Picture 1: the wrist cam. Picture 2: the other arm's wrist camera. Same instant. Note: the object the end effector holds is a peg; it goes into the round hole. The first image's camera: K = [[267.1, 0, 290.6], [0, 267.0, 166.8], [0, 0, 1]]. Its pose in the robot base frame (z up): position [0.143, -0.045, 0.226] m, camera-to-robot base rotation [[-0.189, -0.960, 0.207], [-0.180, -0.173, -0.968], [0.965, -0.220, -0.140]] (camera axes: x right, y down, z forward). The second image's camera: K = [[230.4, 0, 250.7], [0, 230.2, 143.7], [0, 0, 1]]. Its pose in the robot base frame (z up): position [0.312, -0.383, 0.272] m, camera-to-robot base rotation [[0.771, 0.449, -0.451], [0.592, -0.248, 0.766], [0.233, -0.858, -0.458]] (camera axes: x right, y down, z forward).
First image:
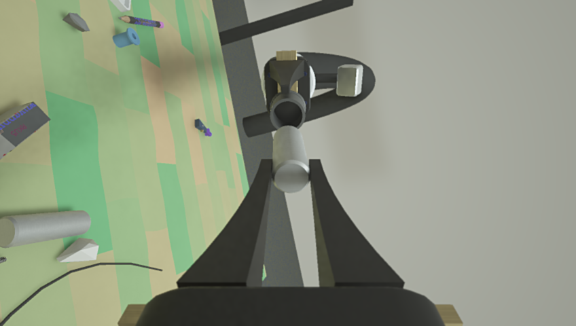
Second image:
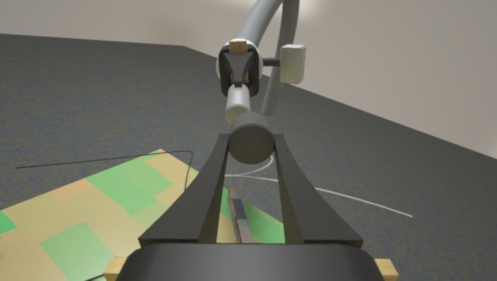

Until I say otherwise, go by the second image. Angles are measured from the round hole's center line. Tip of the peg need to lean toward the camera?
Yes
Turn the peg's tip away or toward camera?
toward
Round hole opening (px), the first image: (287, 116)
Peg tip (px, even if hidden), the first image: (287, 138)
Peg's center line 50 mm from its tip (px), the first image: (290, 171)
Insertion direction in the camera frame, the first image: [0.00, -0.48, 0.88]
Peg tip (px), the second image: (238, 116)
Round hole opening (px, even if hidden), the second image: (250, 129)
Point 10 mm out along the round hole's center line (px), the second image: (249, 124)
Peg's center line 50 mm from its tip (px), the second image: (238, 95)
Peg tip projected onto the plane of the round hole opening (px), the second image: (237, 129)
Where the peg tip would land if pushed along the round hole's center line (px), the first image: (288, 126)
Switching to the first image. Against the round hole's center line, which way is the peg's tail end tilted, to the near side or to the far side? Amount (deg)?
0 degrees
